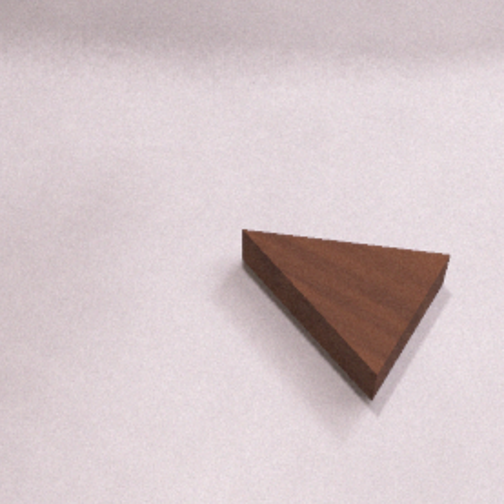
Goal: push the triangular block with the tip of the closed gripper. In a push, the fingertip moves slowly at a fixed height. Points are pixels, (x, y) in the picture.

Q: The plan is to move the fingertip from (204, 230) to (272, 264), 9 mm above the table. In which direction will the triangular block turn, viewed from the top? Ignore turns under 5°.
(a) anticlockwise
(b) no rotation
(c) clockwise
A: b
